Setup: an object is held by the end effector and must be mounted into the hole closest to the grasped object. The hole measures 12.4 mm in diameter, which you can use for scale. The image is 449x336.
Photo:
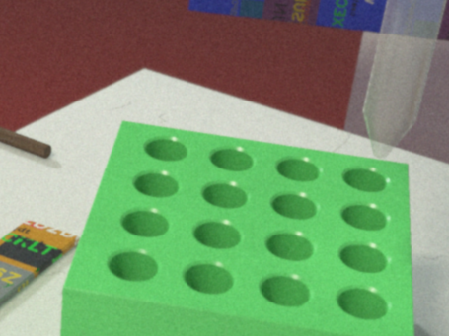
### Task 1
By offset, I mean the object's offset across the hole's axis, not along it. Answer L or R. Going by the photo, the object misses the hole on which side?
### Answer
L

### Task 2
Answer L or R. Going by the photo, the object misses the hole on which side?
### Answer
L
